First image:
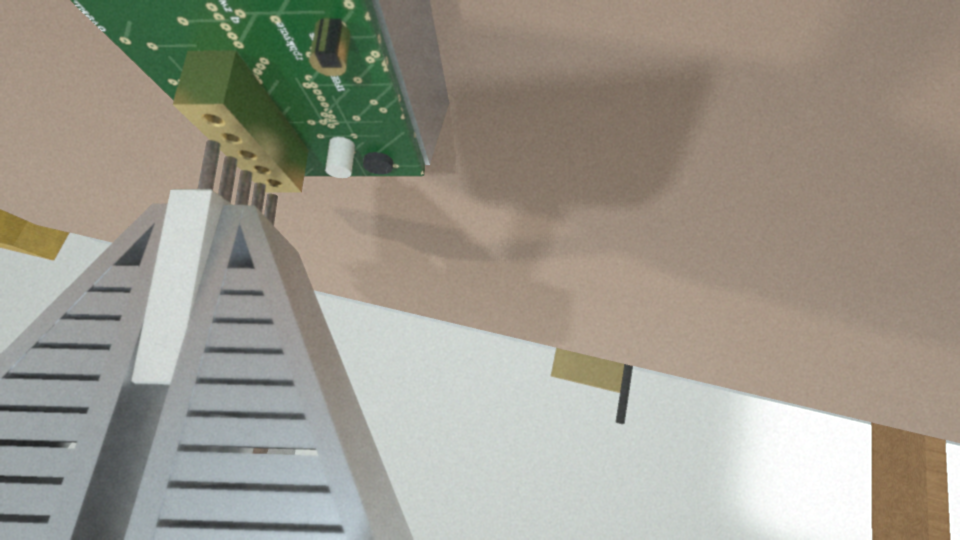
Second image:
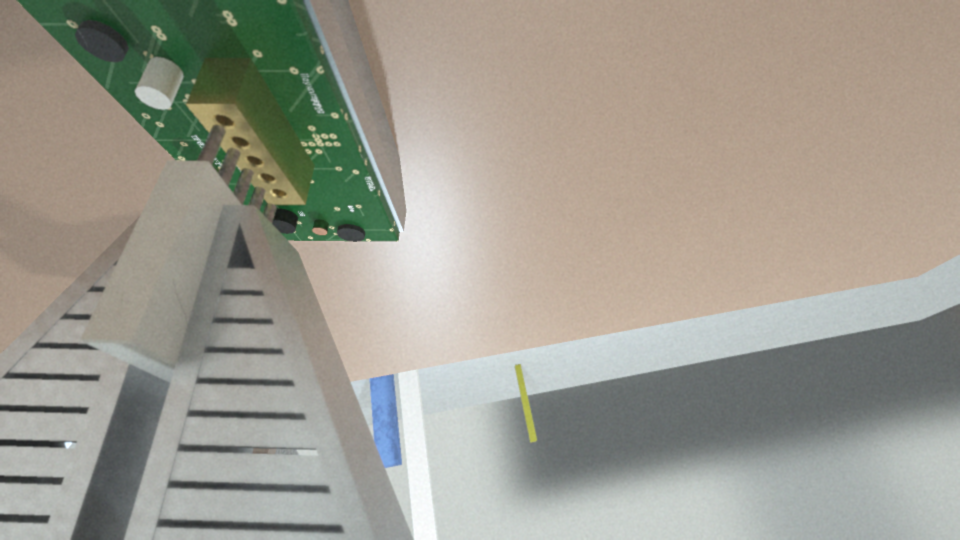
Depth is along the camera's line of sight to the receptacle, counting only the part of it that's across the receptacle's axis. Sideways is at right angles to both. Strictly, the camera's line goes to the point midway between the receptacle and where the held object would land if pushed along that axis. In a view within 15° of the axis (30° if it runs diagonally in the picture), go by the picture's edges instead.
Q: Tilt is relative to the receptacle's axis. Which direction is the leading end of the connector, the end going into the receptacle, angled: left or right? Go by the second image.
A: right

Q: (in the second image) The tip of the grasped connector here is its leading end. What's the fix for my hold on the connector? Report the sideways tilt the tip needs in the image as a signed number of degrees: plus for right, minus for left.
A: -2°

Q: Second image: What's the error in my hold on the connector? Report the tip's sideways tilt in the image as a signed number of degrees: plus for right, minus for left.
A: 2°

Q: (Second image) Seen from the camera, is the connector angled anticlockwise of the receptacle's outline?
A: No

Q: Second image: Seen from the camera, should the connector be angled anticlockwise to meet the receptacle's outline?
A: Yes

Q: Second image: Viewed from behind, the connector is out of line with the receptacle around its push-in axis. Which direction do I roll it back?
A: Counterclockwise

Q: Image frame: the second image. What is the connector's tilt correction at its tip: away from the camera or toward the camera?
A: The tip needs 3° toward the camera.

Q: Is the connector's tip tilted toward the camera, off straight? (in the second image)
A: No.

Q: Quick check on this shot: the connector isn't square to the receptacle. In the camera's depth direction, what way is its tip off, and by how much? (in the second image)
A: Away from the camera, 3°

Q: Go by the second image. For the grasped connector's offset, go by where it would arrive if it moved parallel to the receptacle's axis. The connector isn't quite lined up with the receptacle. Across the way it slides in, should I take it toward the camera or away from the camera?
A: away
